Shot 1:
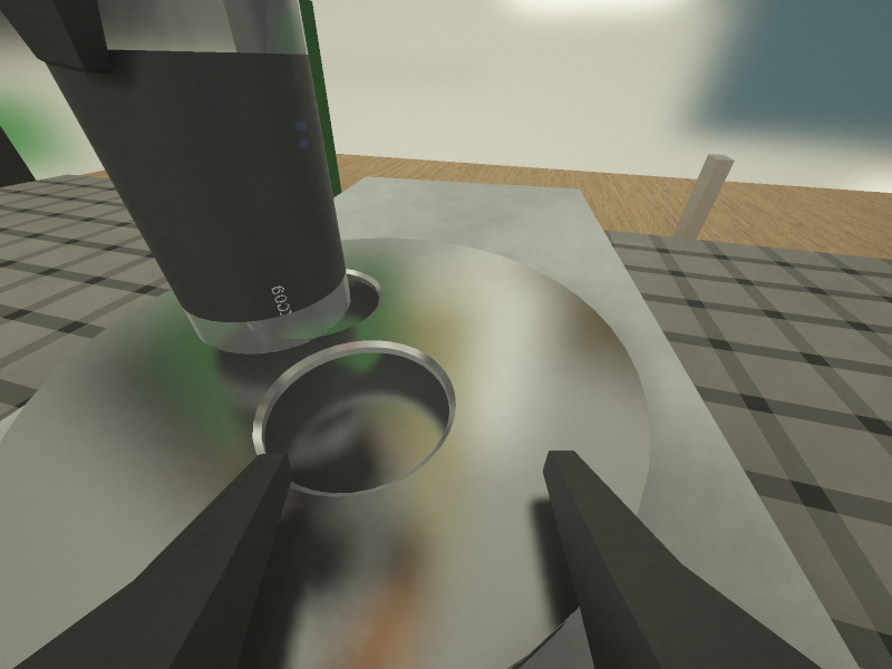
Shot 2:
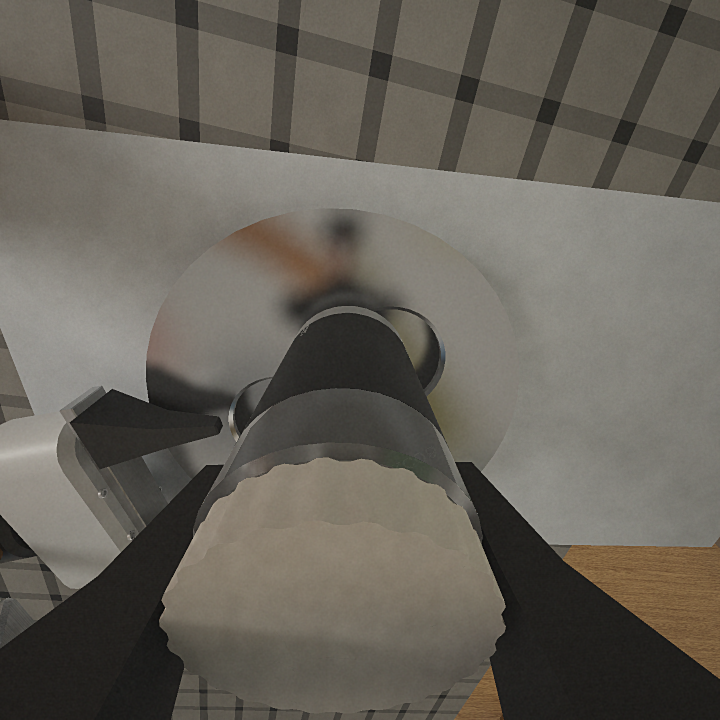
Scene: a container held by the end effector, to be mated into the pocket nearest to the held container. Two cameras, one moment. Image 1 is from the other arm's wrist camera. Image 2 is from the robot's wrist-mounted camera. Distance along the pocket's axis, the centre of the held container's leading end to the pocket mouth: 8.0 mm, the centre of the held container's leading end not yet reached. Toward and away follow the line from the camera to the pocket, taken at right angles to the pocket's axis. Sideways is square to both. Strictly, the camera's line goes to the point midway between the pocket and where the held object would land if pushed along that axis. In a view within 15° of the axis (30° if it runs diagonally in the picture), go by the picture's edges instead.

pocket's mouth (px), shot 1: [315, 297]
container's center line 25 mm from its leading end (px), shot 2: [347, 382]
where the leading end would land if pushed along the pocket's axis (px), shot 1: [283, 323]
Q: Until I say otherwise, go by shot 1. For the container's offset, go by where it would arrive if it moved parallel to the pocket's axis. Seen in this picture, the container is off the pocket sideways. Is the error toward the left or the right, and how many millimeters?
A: Toward the left, 16.7 mm
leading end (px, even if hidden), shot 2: [348, 360]
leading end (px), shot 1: [278, 309]
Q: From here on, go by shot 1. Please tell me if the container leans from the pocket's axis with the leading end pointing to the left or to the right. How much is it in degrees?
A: 1° right
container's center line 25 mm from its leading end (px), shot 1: [260, 256]
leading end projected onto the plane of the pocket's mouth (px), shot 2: [348, 355]
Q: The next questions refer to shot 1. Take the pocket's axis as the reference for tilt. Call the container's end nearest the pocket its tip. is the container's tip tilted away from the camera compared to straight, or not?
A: yes
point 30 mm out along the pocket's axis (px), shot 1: [301, 240]
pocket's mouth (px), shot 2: [388, 363]
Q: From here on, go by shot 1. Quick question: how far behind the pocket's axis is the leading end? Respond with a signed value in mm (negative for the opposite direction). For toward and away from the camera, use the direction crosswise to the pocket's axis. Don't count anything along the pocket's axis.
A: -17.0
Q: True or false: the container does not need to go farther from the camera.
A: False
